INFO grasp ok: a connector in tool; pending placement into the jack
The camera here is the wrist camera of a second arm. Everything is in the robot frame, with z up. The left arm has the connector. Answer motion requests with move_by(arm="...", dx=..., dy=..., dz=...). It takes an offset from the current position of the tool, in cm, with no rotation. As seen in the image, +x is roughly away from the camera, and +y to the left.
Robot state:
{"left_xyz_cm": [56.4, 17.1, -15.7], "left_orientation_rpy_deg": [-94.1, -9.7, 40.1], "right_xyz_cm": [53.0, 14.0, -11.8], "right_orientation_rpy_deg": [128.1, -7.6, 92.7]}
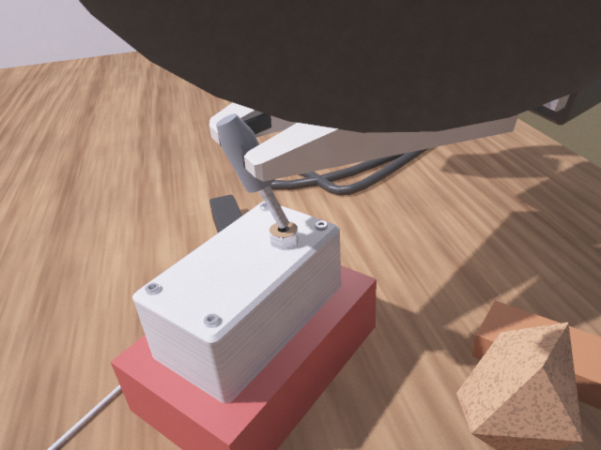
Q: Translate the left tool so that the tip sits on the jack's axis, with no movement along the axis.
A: move_by(arm="left", dx=0.1, dy=0.1, dz=0.0)
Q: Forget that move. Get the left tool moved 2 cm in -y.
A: move_by(arm="left", dx=0.0, dy=-2.0, dz=0.0)
